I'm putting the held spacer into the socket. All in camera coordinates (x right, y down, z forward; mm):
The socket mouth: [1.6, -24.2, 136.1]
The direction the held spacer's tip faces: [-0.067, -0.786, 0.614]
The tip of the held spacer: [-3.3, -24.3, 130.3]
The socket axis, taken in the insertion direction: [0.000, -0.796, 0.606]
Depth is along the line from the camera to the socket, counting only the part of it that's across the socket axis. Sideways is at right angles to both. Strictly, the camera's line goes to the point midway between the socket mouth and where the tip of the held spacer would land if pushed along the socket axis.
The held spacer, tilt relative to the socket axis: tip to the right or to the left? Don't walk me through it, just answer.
Left

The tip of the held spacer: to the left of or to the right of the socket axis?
Left

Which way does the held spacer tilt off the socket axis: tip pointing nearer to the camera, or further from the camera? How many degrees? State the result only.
1° further

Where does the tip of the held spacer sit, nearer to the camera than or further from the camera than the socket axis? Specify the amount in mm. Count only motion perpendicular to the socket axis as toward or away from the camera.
4.6 mm nearer
